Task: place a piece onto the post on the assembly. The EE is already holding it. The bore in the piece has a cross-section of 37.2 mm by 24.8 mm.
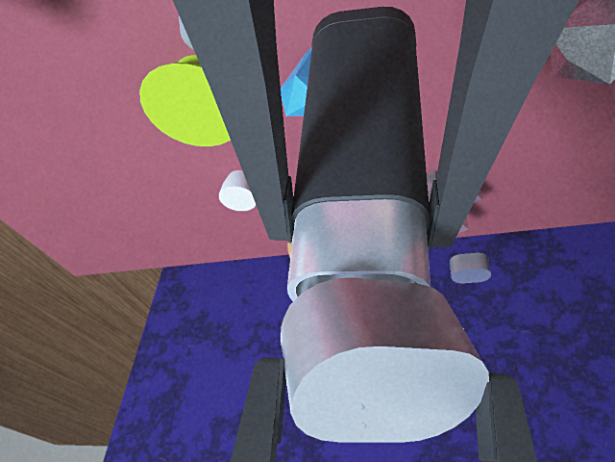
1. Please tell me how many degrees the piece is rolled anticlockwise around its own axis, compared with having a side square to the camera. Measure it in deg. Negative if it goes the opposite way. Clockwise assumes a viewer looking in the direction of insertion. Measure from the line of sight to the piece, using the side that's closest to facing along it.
-31.4
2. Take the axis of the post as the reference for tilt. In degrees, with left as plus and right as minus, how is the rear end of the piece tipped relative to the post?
-14.8°
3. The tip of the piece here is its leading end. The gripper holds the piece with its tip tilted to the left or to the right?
The tip is tilted to the left.
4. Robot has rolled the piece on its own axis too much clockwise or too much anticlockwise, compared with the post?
clockwise
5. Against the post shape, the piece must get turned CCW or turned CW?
CCW
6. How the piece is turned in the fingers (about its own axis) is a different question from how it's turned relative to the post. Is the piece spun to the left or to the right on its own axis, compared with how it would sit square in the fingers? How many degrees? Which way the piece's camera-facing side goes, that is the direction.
right, 13.0 degrees
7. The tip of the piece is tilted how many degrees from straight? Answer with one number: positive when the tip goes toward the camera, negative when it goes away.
-20.9°
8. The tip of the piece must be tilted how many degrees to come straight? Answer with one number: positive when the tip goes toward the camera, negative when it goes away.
+20.9°
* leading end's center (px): (366, 327)
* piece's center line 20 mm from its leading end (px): (391, 397)
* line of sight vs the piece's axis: 47.5 degrees
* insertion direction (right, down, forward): [0.08, -0.82, 0.57]
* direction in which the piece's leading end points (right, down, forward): [-0.15, -0.55, 0.82]
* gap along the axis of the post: 8.6 mm
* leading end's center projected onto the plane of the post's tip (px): (367, 294)
